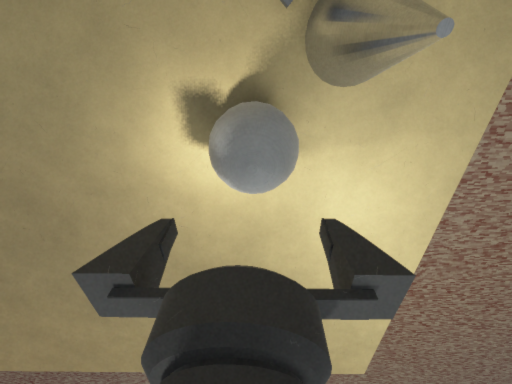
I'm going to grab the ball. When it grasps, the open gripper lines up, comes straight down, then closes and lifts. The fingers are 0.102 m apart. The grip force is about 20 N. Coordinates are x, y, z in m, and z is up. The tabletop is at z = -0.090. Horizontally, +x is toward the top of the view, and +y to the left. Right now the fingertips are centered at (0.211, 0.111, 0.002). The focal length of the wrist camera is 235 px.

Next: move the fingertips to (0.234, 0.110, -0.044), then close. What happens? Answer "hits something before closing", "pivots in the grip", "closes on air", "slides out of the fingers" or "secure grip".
secure grip

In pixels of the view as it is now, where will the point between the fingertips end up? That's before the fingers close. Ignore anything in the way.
(250, 167)

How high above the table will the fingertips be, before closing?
0.046 m
